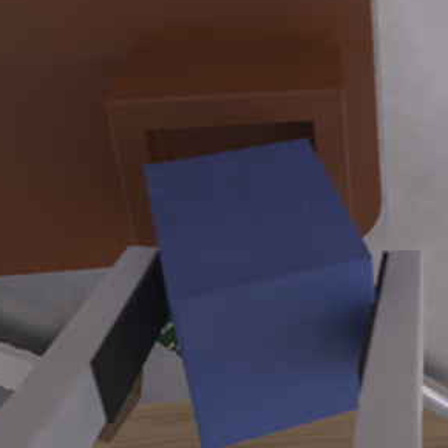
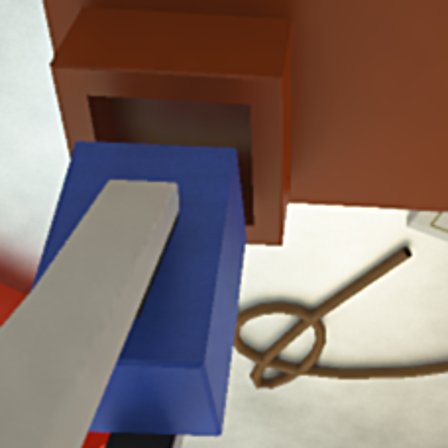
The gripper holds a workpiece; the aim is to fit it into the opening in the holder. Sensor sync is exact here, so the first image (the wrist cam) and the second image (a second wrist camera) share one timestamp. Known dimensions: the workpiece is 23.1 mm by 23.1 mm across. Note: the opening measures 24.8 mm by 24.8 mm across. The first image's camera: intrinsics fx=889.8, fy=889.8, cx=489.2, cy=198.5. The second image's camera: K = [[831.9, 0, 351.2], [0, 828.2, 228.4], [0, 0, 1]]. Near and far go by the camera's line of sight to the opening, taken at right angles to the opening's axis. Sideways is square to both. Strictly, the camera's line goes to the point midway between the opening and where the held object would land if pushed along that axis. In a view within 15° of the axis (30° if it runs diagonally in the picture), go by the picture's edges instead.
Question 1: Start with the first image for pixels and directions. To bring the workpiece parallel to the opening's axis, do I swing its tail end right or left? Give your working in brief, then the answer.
Tip at (238, 218)
30 mm back along its center line: (277, 333)
If it were straight, that would be at (221, 343)
The difference has a component of 54.5 px right
At about 8.31 px/mm, that's 54.5 / 8.31 = 6.6 mm
Its tail end leans asin(6.6 / 30) = 13° that way, so its tip points left
Answer: left
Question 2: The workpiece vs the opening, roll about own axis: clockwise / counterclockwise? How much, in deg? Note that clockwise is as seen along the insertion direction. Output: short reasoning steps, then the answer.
Across its tip, its midline runs from (162, 232) to (309, 203)
Matched to the opening, that would run from (162, 232) to (309, 204)
So it's rolled about 1° counterclockwise
Answer: counterclockwise, 1°
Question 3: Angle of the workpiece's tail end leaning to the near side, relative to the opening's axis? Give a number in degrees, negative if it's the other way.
3
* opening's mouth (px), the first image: (240, 196)
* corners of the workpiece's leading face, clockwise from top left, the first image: (148, 167), (302, 140), (316, 262), (175, 293)
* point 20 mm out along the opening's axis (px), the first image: (231, 267)
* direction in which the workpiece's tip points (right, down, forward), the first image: [-0.39, -0.46, 0.80]
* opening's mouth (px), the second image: (175, 164)
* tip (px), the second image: (168, 191)
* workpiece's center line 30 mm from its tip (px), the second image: (132, 365)
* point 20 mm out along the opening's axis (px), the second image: (150, 248)
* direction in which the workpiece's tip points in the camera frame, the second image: [0.03, -0.81, 0.58]
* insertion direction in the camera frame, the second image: [0.02, -0.66, 0.75]
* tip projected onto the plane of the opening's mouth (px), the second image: (175, 165)
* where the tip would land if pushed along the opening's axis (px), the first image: (241, 196)
